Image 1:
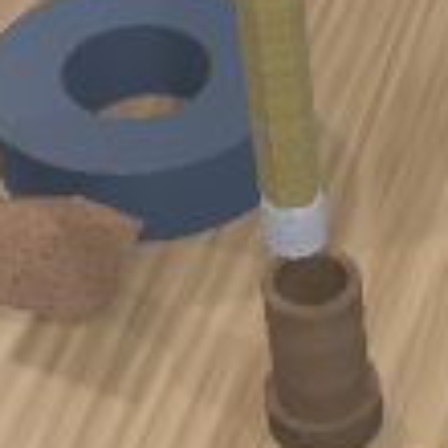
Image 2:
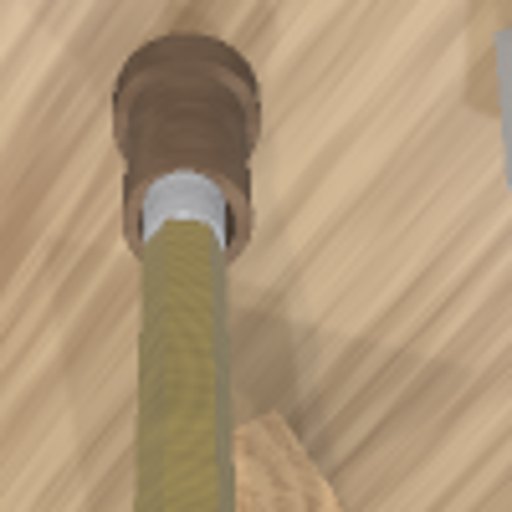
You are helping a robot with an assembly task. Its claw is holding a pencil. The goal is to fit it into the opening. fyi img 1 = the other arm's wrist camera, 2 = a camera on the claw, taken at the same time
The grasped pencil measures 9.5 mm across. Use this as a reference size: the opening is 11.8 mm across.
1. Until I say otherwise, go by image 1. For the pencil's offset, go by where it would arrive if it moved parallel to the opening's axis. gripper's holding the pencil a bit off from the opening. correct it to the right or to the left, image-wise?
to the right

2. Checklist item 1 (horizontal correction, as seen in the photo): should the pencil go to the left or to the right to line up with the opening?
Right

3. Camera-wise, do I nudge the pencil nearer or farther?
nearer
